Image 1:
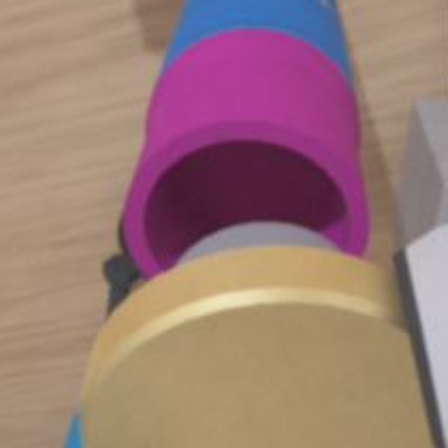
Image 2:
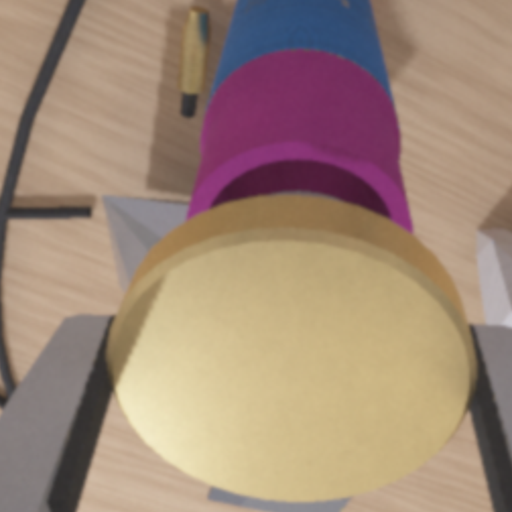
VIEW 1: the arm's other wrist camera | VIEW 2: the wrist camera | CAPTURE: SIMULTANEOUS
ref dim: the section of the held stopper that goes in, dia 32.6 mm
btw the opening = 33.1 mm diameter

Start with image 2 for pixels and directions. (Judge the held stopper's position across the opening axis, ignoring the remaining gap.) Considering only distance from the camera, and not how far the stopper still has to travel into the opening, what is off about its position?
It is too close to the camera
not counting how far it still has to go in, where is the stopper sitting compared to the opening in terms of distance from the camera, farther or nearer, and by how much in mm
nearer, 4 mm
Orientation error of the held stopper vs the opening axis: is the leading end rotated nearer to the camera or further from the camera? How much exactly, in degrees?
Further, 4°
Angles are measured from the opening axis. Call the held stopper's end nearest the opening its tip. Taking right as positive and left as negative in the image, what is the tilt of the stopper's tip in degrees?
2°
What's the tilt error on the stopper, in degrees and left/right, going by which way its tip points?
2° right
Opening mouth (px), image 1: (246, 230)
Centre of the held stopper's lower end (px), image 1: (262, 299)
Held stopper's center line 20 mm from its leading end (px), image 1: (271, 409)
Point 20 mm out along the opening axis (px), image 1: (241, 316)
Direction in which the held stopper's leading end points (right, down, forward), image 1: [-0.07, -0.57, 0.82]
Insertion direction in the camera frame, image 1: [0.00, -0.55, 0.84]
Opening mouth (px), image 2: (298, 240)
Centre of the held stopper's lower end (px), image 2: (299, 270)
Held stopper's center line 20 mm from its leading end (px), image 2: (291, 365)
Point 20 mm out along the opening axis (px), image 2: (297, 324)
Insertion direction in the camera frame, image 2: [0.00, -0.55, 0.84]
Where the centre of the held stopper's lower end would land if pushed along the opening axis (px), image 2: (300, 220)
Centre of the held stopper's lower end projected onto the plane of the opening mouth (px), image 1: (263, 246)
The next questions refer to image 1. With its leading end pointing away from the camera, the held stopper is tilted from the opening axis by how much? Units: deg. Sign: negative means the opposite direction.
-1
